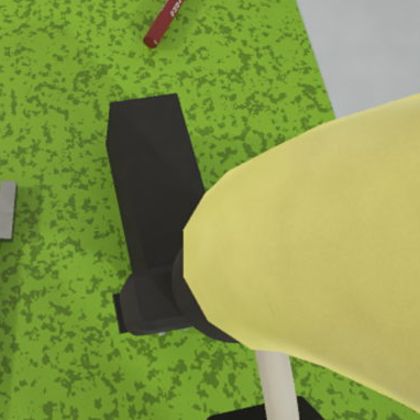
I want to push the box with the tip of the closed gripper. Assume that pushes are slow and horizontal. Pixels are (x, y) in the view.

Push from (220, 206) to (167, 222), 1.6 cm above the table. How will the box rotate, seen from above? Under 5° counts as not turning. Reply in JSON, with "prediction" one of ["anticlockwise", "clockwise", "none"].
{"prediction": "clockwise"}
